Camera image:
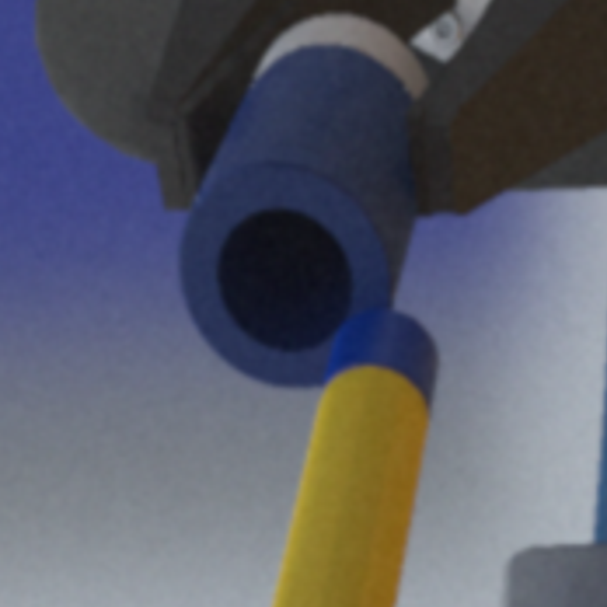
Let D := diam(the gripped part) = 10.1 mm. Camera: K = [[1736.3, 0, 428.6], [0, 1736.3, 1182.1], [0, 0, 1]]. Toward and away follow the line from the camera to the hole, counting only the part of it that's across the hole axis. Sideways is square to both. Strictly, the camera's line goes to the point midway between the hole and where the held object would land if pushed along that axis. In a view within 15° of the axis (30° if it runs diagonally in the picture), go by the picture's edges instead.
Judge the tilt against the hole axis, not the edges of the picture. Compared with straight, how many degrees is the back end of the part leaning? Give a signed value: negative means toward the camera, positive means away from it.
+9.0°
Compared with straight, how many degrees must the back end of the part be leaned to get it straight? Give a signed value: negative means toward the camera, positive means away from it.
-9.0°
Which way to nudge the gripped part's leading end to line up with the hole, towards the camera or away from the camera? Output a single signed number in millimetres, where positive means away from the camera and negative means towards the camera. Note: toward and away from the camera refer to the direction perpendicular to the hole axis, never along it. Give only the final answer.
-2
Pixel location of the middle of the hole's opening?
(284, 282)
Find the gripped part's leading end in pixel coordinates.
(387, 353)
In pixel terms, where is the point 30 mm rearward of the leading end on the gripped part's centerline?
(343, 565)
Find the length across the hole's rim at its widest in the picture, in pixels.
149 px
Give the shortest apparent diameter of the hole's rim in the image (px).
131 px
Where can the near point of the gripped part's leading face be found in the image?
(400, 315)
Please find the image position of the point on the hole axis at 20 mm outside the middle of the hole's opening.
(248, 380)
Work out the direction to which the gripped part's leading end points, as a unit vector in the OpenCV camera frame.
[0.11, -0.85, 0.52]
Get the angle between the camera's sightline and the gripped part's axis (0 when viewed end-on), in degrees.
34.0°
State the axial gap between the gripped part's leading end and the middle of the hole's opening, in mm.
1 mm
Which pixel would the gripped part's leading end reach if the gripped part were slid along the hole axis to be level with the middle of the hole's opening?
(388, 349)
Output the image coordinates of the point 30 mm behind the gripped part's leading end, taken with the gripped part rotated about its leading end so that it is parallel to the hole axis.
(344, 514)
